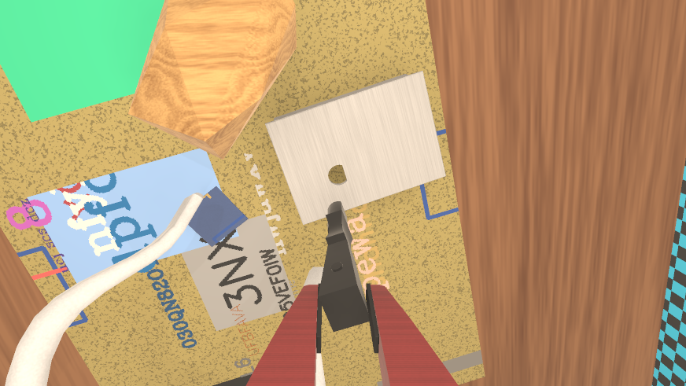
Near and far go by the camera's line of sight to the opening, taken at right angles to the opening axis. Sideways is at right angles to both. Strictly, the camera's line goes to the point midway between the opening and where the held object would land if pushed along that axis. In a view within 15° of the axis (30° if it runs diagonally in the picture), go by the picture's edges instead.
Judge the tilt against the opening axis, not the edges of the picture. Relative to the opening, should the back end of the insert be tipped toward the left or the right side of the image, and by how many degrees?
Toward the right side, 6 degrees
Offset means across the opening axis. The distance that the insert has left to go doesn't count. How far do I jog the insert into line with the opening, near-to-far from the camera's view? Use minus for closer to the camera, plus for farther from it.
-14 mm
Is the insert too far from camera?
Yes
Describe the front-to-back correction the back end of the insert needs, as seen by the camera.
Leaning away from the camera
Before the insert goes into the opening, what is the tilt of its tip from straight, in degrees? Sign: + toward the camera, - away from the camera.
-3°
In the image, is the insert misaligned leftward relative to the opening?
Yes
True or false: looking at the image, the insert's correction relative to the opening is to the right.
True
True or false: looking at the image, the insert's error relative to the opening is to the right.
False
